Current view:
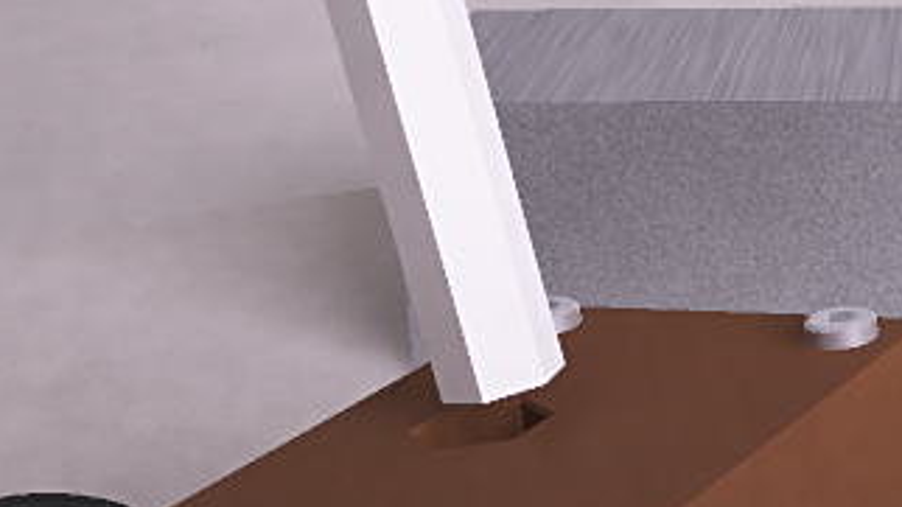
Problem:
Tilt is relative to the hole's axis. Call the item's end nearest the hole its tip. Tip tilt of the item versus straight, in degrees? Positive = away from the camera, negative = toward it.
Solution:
-5.1°

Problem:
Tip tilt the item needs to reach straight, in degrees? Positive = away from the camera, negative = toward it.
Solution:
+5.1°

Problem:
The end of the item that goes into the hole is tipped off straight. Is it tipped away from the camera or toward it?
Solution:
toward

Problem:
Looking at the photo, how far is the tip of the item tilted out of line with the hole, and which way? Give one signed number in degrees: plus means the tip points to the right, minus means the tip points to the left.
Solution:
5.6°

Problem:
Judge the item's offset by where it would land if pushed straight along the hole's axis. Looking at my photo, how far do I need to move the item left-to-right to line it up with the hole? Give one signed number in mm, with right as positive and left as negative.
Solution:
-2.3 mm

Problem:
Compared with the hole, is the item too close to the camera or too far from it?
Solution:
Too close

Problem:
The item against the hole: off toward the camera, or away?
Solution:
toward the camera
